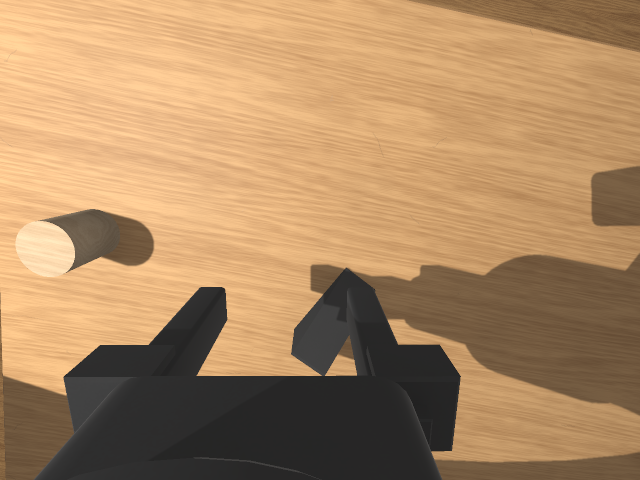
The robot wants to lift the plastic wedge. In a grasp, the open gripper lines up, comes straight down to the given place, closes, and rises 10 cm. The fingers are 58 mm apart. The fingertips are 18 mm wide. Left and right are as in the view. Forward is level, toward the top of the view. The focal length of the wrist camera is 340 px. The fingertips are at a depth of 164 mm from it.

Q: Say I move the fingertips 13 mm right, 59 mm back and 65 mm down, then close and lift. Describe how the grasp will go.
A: It's held firmly, and lifts cleanly.
